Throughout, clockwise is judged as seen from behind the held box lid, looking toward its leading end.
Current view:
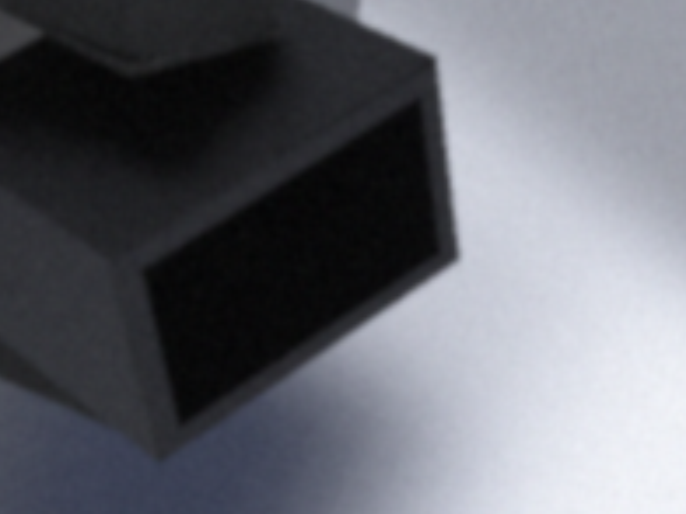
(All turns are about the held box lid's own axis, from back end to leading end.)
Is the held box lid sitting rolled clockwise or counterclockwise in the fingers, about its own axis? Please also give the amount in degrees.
clockwise, 17 deg
